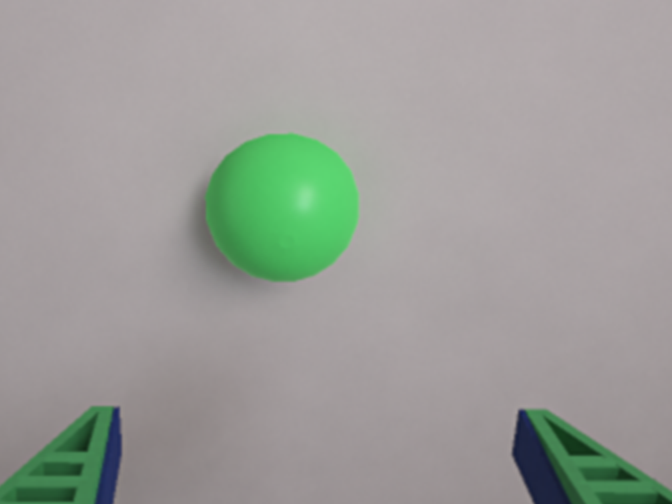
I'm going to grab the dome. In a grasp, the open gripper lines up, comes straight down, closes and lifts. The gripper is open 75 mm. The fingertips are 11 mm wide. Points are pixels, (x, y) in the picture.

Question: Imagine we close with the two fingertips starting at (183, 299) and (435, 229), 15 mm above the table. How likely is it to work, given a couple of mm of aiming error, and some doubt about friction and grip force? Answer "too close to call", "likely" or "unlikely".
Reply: unlikely
